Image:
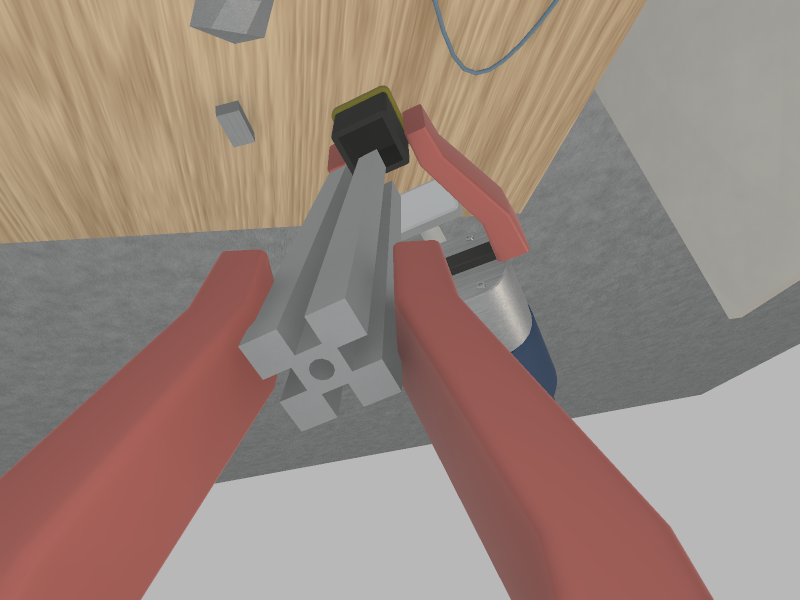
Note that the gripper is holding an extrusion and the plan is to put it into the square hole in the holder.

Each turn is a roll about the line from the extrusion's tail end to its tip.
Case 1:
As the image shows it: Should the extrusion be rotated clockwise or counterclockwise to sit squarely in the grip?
Clockwise
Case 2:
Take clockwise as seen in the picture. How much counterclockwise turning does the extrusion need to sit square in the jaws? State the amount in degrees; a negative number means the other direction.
-23
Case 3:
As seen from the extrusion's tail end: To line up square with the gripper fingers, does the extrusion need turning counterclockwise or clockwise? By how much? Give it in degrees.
23° clockwise
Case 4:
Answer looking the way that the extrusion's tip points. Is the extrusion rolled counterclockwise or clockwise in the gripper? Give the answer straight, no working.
Counterclockwise
